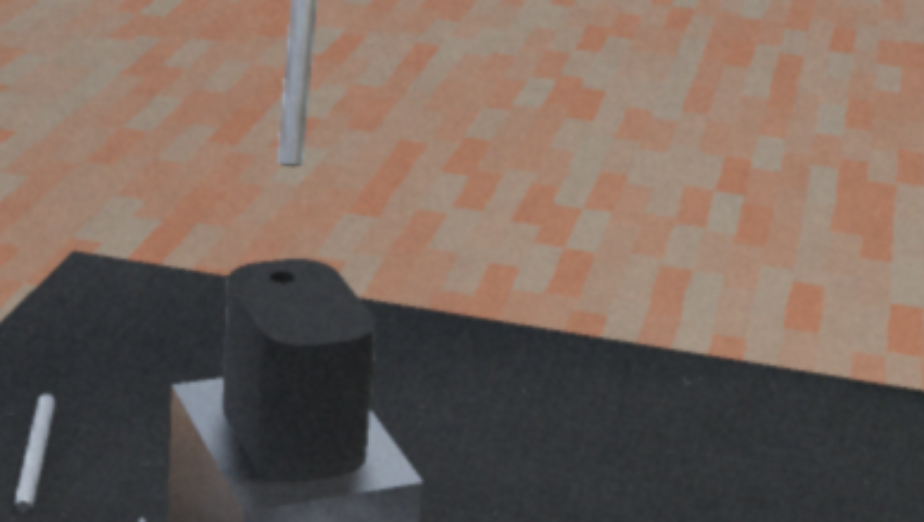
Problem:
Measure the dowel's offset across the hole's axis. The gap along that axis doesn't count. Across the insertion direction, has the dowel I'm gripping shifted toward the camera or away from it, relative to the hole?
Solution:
It has shifted away from the camera.
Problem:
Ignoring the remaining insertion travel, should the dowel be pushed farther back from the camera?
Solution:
No.
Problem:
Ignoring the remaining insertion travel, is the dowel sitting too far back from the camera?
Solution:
Yes.
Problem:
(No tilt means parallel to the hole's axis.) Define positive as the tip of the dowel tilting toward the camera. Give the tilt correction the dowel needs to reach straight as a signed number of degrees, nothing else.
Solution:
-12
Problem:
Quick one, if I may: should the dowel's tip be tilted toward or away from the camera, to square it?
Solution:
Away
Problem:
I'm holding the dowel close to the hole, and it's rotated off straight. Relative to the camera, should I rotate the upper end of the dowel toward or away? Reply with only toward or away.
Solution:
toward
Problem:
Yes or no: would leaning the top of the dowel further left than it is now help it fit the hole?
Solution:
yes
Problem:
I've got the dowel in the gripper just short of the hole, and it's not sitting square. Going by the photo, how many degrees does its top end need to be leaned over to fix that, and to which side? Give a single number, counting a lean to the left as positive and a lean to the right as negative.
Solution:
2°
